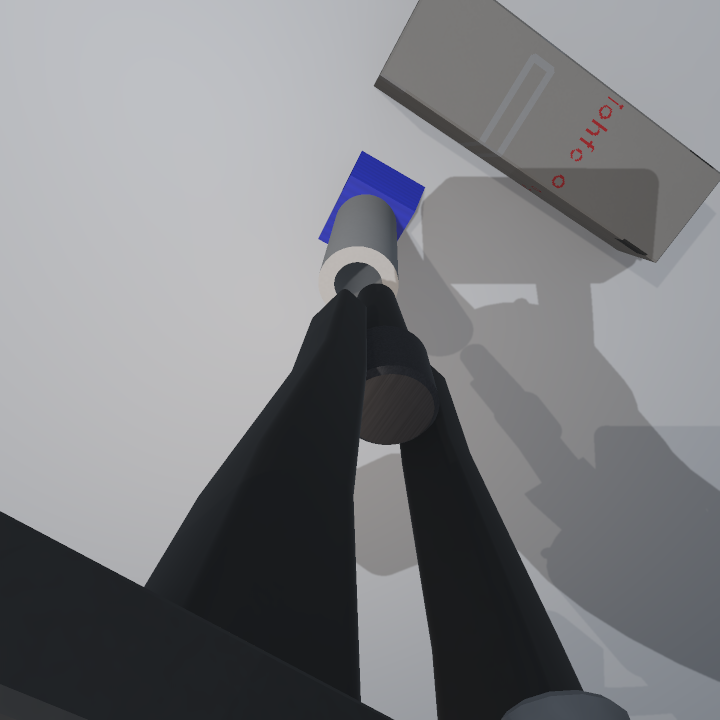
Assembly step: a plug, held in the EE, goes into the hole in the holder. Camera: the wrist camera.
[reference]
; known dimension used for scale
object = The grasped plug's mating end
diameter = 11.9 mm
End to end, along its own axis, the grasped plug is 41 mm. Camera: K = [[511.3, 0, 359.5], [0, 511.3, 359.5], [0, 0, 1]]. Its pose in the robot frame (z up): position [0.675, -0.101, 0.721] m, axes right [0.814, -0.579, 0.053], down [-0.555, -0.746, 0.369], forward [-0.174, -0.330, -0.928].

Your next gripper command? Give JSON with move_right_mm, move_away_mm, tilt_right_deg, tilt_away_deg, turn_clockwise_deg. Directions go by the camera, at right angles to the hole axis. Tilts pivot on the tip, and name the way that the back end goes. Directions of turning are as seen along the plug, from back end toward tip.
{"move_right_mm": -4.6, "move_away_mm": 1.2, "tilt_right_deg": -4, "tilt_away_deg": 1, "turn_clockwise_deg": 0}
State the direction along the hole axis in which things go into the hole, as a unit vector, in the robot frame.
[0.19, 0.10, -0.98]
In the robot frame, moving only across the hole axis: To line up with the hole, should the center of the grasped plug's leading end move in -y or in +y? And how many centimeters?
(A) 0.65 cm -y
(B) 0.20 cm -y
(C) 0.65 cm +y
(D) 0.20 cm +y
D
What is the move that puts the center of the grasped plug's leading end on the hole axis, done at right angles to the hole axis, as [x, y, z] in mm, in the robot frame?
[-4.3, 2.0, -0.6]
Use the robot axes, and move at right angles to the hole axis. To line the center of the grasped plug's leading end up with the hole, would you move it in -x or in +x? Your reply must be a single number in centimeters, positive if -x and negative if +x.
0.43
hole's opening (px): [358, 284]
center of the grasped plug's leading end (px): [376, 301]
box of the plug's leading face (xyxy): [356, 283, 395, 318]
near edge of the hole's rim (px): [360, 262]
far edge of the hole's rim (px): [356, 306]
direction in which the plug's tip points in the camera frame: [-0.03, -0.54, 0.84]
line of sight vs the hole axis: 24 degrees
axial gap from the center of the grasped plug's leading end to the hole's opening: 1.09 cm
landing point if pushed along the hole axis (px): [377, 282]
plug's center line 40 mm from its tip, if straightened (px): [370, 407]
